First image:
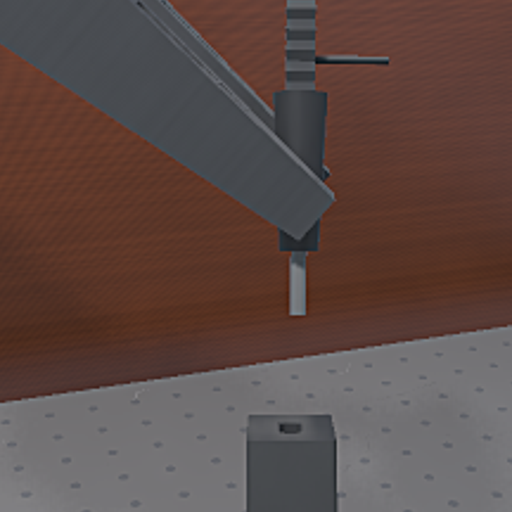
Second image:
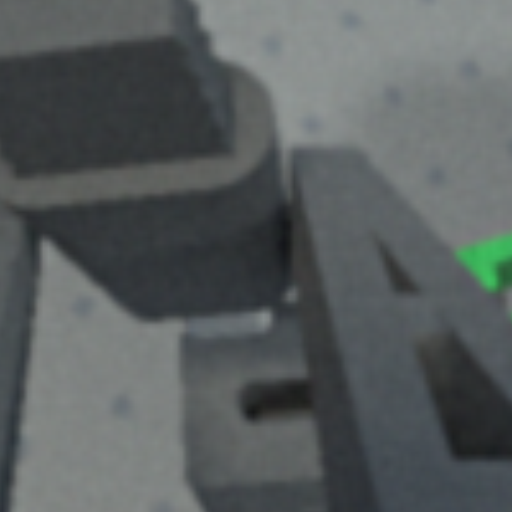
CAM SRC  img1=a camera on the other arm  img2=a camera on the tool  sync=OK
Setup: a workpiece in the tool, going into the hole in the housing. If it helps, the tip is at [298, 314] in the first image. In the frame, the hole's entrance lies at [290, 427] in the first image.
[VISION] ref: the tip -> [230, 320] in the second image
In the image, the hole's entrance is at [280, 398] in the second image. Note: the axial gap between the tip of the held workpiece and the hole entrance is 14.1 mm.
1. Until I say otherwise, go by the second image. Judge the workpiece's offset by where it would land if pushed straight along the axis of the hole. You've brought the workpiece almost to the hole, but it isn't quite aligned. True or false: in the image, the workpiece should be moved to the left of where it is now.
False
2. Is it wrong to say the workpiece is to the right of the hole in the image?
Yes
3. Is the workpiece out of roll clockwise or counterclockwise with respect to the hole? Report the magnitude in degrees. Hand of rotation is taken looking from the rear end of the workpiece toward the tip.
clockwise, 1°
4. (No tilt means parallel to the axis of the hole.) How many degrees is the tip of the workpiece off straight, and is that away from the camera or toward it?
2°, toward the camera
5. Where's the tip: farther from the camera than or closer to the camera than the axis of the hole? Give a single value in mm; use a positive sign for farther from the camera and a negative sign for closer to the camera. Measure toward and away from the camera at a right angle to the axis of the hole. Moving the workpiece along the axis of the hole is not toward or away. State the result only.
1.6
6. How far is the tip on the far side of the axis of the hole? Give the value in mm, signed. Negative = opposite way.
1.6
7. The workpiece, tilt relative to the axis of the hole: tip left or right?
right
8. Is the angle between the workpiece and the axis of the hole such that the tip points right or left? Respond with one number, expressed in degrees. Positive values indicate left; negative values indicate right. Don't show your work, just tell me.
-4
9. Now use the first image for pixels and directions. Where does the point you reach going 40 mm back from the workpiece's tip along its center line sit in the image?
[300, 12]
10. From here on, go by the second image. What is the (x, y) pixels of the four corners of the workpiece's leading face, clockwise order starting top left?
[189, 309], [270, 301], [271, 332], [190, 339]
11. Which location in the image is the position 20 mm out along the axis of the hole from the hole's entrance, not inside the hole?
[249, 305]
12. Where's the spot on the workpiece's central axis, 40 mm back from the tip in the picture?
[61, 22]
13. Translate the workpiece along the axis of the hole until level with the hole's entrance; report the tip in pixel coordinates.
[254, 384]
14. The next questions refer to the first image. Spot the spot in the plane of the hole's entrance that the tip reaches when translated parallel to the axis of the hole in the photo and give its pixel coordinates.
[299, 423]
